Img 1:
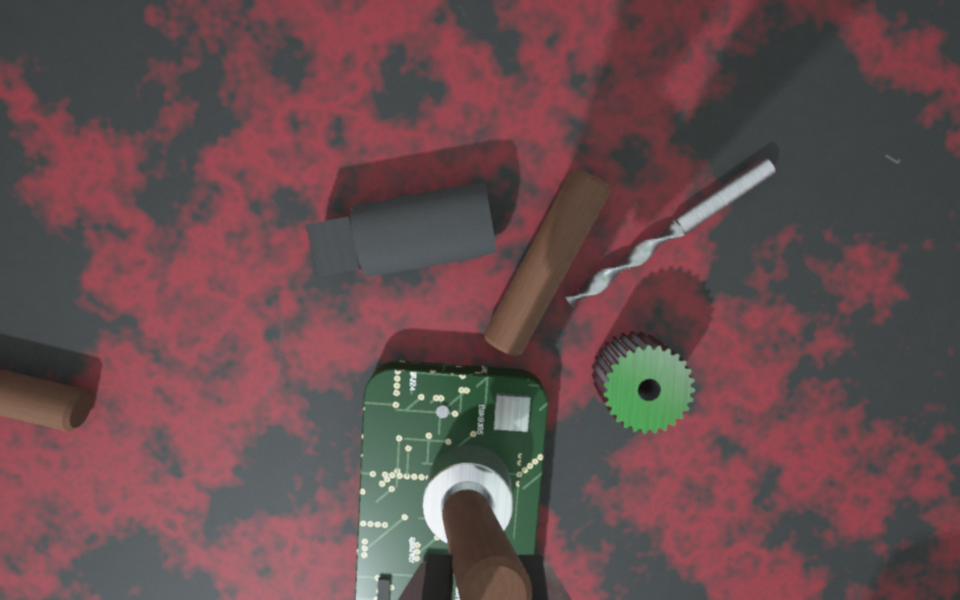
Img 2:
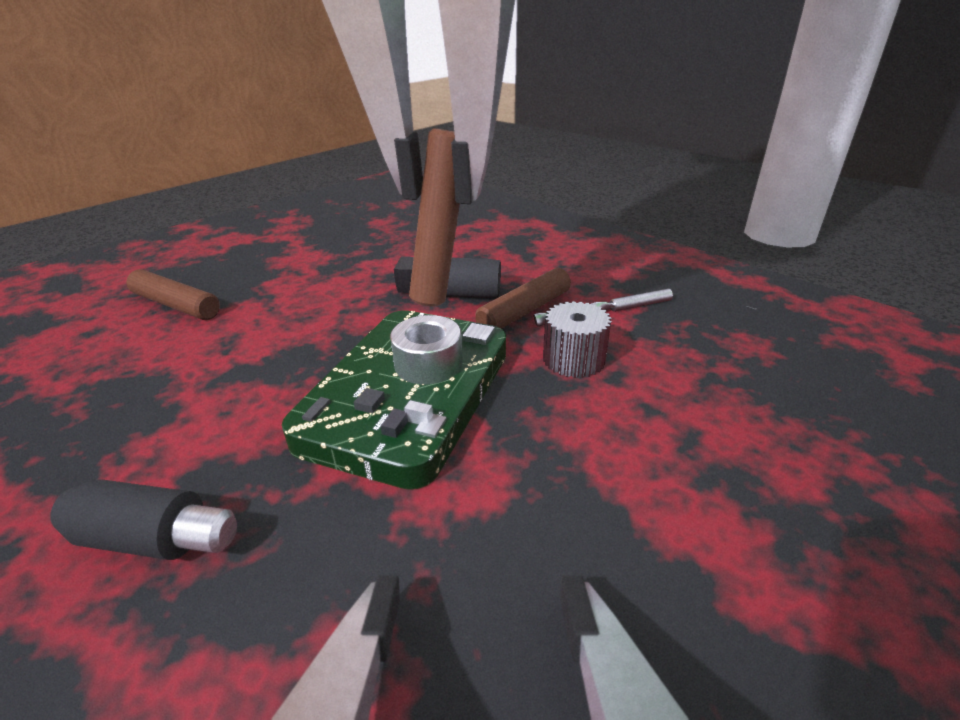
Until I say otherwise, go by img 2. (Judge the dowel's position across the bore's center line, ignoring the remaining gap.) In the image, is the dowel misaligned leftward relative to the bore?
No
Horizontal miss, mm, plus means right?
1.4 mm
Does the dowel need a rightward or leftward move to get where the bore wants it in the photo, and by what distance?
Leftward, 1.4 mm
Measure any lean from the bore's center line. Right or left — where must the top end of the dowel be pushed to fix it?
It must be pushed to the left.
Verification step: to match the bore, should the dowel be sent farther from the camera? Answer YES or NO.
NO
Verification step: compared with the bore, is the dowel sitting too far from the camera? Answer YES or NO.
YES
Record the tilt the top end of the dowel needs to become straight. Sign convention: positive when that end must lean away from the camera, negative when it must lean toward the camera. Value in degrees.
-9°
